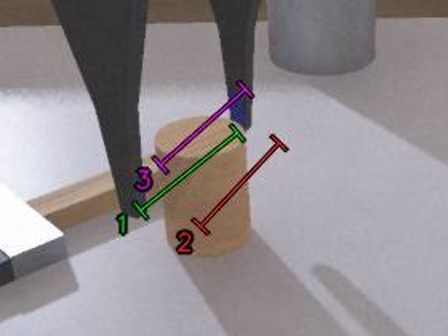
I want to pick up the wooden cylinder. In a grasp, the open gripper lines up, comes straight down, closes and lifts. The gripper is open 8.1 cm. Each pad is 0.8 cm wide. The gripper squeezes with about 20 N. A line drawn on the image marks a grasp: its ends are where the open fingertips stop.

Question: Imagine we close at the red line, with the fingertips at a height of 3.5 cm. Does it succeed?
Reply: No.
